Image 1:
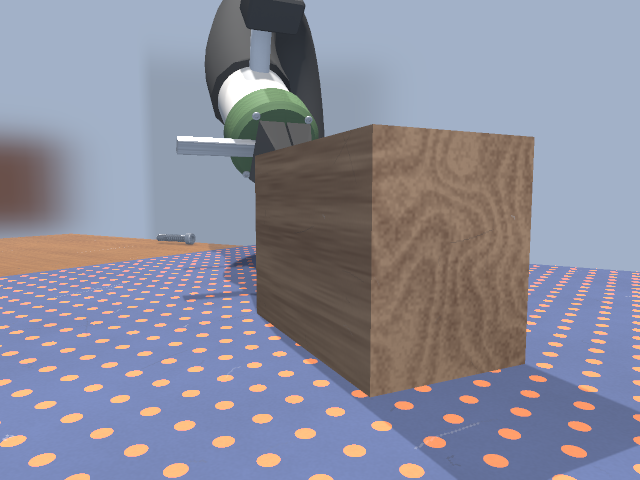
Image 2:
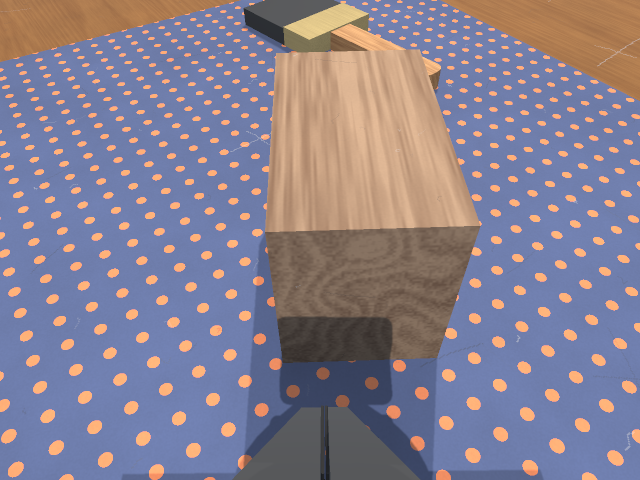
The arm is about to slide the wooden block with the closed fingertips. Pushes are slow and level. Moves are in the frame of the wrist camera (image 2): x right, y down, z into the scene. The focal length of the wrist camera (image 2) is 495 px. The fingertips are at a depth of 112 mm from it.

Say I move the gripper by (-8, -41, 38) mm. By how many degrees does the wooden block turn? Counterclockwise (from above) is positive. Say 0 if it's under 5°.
-7

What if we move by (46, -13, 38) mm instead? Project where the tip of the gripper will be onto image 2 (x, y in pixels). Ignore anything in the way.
(473, 342)
